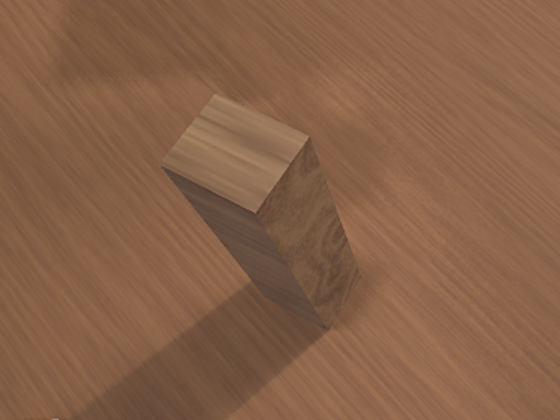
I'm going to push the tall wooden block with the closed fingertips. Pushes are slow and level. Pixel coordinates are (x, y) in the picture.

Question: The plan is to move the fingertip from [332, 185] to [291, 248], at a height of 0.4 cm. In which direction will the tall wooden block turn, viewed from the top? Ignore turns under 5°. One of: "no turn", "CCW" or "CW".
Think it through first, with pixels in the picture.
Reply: In the picture, it goes mostly down.
The center of mass is at [282, 233]. Projected to the push's height, it's at [310, 282].
The push's line passes left of the center of mass.
Pushing down, left of the center of mass, turns it counterclockwise.
Answer: CCW
